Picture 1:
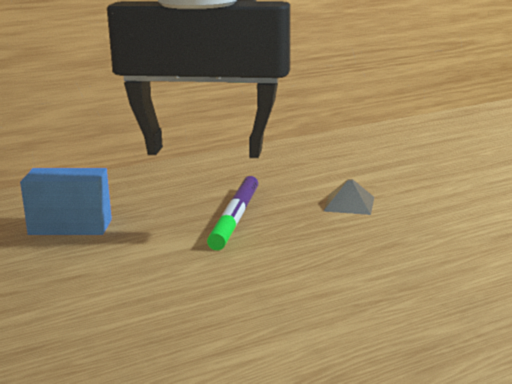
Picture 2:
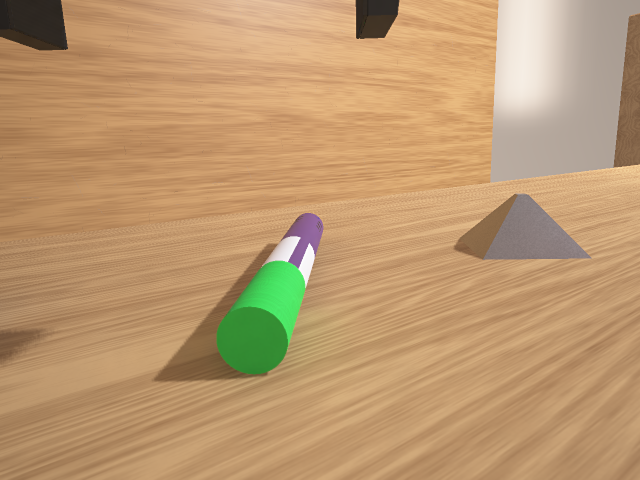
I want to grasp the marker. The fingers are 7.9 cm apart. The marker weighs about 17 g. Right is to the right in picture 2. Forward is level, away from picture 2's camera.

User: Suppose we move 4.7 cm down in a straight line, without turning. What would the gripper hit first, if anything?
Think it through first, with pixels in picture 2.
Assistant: Path of the gripper's tip: (201, 34) to (216, 219)
Height above the table: 7.8 cm to 3.1 cm
Nothing is in the way.
Answer: Nothing
